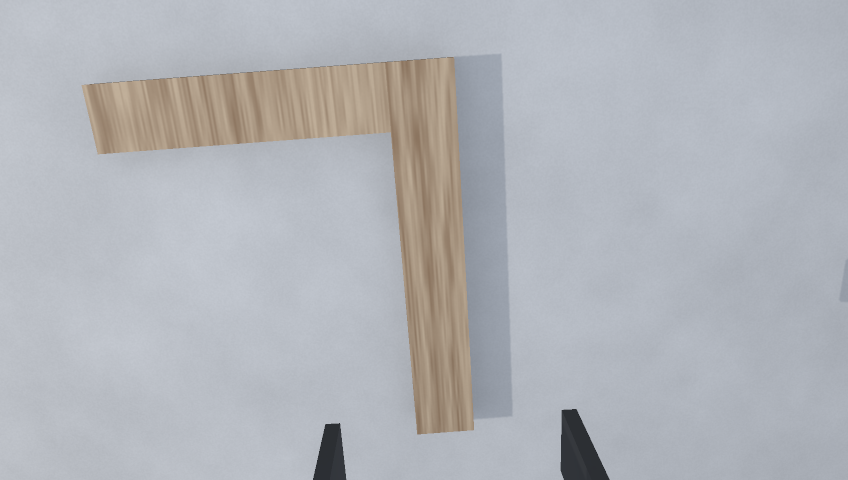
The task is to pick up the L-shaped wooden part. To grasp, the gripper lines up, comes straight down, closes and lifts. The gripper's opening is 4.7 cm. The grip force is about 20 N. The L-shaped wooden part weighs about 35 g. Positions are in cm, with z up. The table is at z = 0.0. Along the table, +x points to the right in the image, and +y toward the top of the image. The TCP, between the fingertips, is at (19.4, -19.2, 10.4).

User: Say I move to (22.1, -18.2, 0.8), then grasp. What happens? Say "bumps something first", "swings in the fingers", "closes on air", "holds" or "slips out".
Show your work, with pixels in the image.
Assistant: Open fingertips: (443, 260) and (571, 252)
Their height above the table: 0.8 cm
Way in: a finger hits the L-shaped wooden part at (436, 244).
Answer: bumps something first
